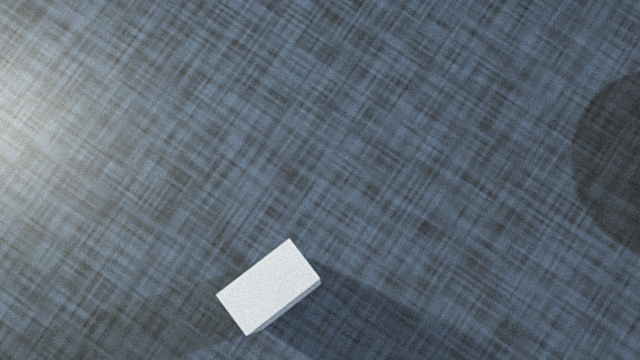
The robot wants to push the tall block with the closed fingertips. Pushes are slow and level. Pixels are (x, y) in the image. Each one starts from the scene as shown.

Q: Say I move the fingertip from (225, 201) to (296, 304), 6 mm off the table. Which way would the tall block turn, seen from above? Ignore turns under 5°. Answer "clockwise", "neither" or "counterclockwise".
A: clockwise

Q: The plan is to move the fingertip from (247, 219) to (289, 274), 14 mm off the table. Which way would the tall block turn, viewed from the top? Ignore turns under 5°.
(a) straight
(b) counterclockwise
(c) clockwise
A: c

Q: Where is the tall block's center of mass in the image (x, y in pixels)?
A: (274, 288)
